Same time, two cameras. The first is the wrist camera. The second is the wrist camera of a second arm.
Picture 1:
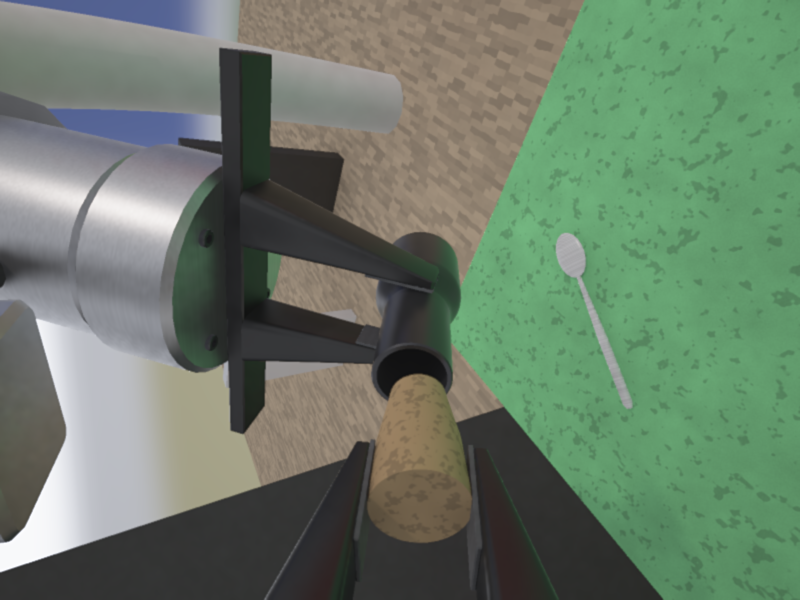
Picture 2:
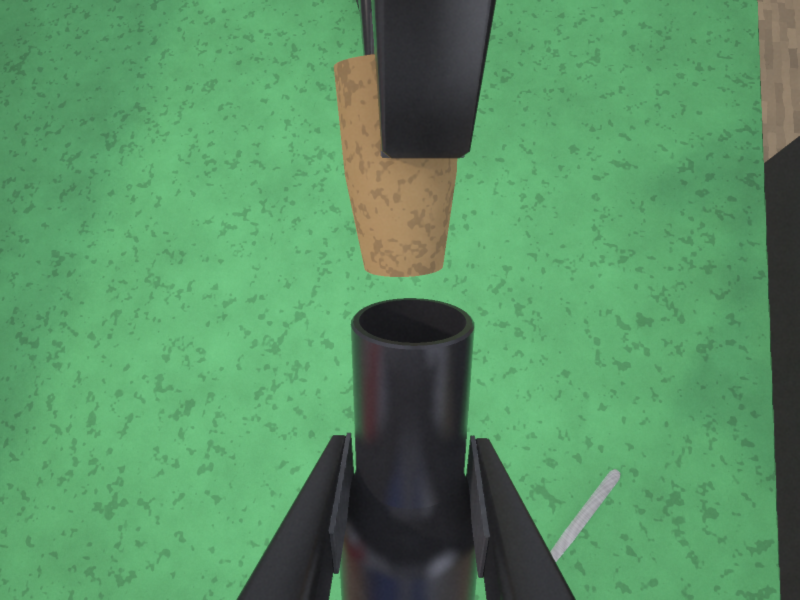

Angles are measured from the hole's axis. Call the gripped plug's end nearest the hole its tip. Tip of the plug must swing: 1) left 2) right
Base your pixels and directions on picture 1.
2

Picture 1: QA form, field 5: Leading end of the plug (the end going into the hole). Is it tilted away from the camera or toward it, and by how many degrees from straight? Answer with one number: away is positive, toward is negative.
2°

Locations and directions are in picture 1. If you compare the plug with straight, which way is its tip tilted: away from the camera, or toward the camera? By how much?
Away from the camera, 2 degrees

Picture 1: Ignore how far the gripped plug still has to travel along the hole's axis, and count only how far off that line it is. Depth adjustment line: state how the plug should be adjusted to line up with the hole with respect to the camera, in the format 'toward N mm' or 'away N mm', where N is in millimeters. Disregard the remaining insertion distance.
away 1.3 mm

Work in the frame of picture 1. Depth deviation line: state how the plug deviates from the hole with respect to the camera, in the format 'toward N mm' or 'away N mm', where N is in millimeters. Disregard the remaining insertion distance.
toward 1.3 mm

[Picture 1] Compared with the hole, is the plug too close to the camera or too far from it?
Too close

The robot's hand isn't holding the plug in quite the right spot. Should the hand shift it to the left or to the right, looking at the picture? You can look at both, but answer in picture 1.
It should shift it to the left.

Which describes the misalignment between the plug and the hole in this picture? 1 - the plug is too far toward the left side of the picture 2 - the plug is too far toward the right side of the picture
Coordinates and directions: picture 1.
2
